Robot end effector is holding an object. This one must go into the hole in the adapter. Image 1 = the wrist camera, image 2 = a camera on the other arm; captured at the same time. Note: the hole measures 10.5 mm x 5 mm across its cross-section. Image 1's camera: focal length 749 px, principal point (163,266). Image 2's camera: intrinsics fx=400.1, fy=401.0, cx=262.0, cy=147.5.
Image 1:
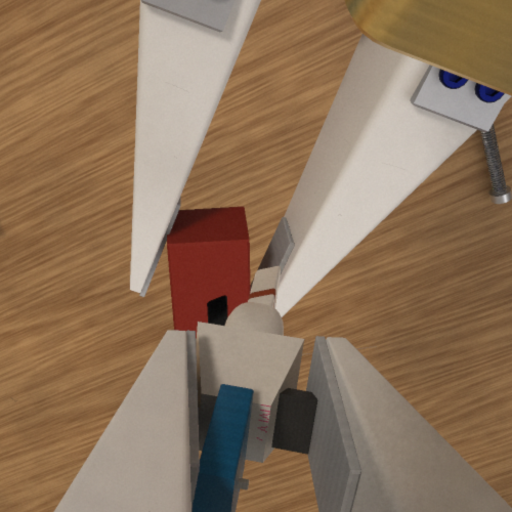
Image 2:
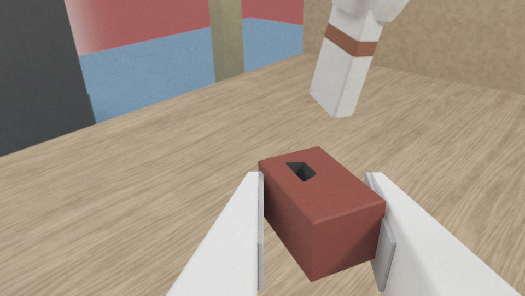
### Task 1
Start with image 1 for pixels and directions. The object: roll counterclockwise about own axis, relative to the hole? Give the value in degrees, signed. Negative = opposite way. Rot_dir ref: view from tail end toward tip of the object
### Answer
-7
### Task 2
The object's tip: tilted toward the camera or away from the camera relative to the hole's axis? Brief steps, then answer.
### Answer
Tip at (266,286)
50 mm back along its center line: (226,452)
If it were straight, that would be at (301,483)
The difference has a component of 31.0 px toward the camera
At about 5.19 px/mm, that's 31.0 / 5.19 = 6.0 mm
Its tail end leans asin(6.0 / 50) = 7° that way, so its tip points away from the camera
=> Away
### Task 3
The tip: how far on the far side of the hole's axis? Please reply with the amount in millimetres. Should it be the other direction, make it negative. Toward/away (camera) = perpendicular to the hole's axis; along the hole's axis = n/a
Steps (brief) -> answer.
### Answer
Image 1: tip at (266,286), hole at (217,313)
Image 2: tip at (332,105), hole at (302,169)
Let g be the gap along the axis, d the offset away from image 1's camera, and s the offset to the right in image 1
s ≈ 11.1 mm
In image 1 it looks -4.5 mm out along the axis: 0.57 g + 0.82 d - 0.04 s = -4.5
In image 2 it looks 10.7 mm out along the axis: 0.85 g + 0.43 d - 0.29 s = 10.7
Solving: g = 29.1 mm, d = -25.2 mm
=> -25.2
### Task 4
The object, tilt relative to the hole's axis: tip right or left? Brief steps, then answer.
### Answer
Tip at (266,286)
50 mm back along its center line: (226,452)
If it were straight, that would be at (301,483)
The difference has a component of 70.9 px left
At about 7.33 px/mm, that's 70.9 / 7.33 = 9.7 mm
Its tail end leans asin(9.7 / 50) = 11° that way, so its tip points right
=> Right
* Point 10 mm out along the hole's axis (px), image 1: (219,337)
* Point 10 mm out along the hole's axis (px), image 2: (302,135)
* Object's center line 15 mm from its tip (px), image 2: (360,13)
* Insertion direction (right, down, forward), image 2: [0.03, 0.88, 0.47]
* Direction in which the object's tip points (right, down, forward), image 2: [-0.20, 0.86, 0.48]
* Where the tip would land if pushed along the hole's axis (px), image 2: (324,241)
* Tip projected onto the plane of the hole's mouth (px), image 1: (253,217)
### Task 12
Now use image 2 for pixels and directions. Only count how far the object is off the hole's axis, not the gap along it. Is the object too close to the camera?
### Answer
Yes.
